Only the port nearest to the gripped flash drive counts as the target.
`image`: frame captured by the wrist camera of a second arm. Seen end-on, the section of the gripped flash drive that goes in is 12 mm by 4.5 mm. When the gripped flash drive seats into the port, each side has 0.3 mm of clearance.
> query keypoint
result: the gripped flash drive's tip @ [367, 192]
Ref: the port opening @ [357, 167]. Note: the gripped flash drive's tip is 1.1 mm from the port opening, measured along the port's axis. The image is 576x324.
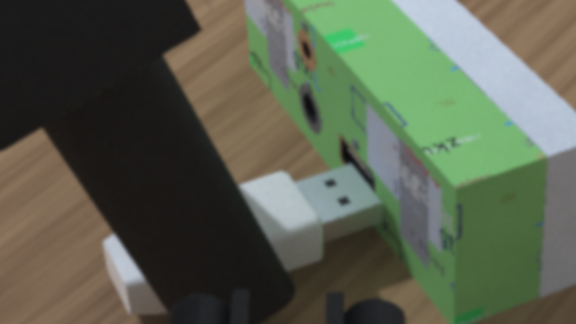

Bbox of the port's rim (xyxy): [340, 136, 373, 199]
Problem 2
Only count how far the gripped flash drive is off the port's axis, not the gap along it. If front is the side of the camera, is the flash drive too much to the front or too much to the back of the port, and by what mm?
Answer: Too much to the front, 4.4 mm.
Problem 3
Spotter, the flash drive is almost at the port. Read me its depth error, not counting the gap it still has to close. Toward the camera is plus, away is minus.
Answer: +4.4 mm
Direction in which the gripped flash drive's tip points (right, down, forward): [0.91, -0.27, 0.32]
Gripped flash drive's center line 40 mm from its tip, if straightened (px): [147, 267]
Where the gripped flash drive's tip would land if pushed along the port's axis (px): [373, 190]
